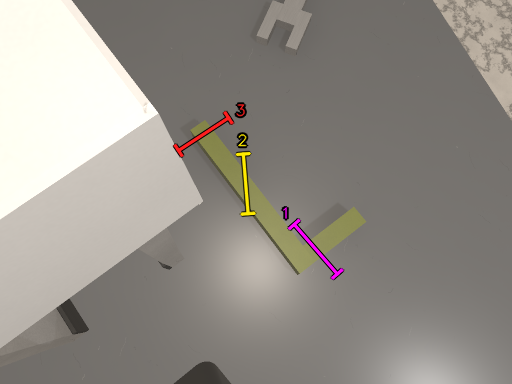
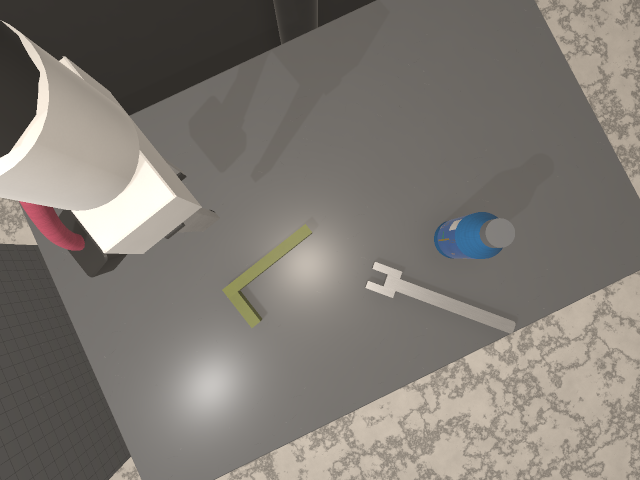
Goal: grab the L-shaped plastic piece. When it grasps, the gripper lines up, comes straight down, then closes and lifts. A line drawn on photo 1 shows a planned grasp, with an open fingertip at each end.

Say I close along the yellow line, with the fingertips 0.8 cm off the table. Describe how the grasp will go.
A finger hits the L-shaped plastic piece on the way in.
